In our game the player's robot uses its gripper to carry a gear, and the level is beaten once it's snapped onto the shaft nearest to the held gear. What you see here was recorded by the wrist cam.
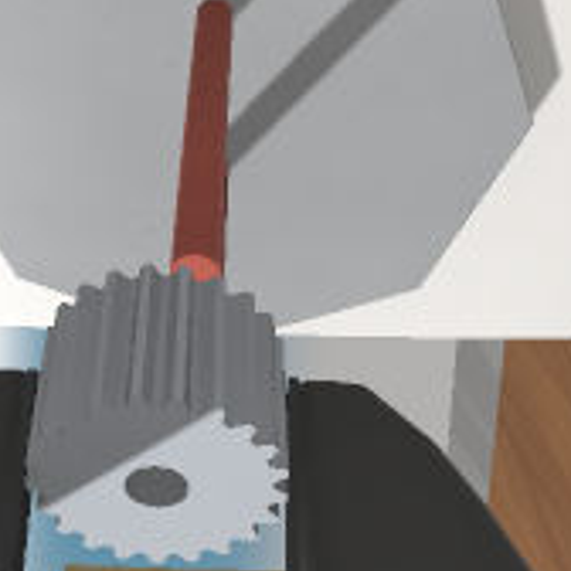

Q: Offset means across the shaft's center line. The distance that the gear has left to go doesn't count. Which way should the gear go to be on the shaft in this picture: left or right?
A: right
